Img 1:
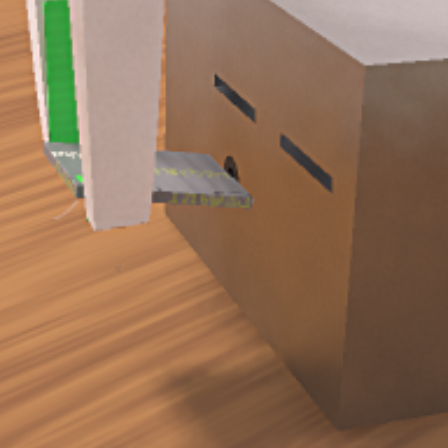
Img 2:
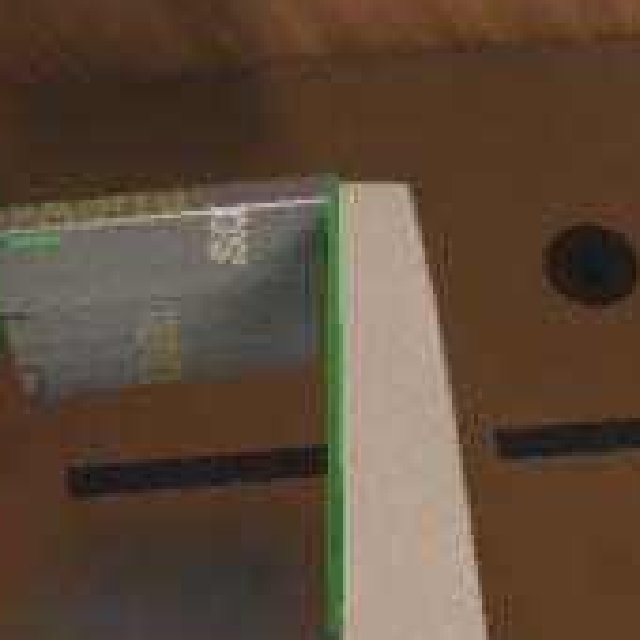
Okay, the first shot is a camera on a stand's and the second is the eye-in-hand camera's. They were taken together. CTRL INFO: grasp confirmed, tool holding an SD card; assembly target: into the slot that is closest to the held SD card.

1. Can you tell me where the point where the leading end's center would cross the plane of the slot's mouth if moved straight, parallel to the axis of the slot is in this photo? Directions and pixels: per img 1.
x=310, y=171

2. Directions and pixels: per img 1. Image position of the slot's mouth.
x=305, y=161

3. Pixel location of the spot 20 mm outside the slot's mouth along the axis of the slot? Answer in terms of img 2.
x=198, y=351

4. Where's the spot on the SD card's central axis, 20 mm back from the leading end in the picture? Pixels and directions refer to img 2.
x=161, y=273

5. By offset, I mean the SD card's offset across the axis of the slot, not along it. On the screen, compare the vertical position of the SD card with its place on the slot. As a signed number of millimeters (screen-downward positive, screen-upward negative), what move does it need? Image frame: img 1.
-2 mm

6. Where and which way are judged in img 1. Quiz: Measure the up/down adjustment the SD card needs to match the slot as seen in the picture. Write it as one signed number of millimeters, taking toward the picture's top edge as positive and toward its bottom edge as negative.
+2 mm

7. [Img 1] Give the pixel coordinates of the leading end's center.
x=229, y=180

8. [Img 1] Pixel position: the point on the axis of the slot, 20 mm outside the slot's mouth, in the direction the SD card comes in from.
x=203, y=172

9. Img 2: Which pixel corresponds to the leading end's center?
x=170, y=369

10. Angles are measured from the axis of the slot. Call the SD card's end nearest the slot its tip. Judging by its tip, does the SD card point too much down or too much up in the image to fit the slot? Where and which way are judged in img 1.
down

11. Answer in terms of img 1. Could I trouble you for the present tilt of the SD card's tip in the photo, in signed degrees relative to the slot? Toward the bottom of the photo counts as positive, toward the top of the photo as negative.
+9.5°

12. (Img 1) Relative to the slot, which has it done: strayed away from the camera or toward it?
toward

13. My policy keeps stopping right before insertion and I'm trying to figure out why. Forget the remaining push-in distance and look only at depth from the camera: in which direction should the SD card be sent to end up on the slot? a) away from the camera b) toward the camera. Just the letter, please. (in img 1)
a

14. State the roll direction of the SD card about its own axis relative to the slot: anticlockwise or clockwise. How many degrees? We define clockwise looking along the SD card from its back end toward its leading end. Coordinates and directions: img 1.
Anticlockwise, 2.0°

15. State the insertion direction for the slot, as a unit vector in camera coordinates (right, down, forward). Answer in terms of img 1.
[0.94, -0.12, 0.31]

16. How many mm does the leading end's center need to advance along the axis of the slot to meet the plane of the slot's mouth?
16 mm

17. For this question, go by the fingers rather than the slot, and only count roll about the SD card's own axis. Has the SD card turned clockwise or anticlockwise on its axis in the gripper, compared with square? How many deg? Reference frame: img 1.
Anticlockwise, 7.4°

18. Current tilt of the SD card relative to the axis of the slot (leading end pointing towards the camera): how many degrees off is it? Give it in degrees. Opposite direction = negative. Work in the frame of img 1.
-3.6

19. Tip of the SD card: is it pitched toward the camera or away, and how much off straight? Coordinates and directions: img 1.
Away, 3.6°

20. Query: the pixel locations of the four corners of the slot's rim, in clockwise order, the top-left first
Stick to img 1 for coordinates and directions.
x=280, y=131, x=333, y=178, x=332, y=193, x=280, y=146

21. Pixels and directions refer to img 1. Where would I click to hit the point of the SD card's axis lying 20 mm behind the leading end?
x=124, y=172

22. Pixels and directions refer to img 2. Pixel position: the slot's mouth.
x=206, y=470

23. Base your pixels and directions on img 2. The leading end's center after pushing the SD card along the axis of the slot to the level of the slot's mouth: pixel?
x=178, y=462

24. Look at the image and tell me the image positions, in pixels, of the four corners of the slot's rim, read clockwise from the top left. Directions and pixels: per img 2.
x=65, y=467, x=344, y=443, x=347, y=474, x=65, y=499

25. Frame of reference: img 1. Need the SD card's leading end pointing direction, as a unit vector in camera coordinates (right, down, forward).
[0.93, 0.04, 0.37]
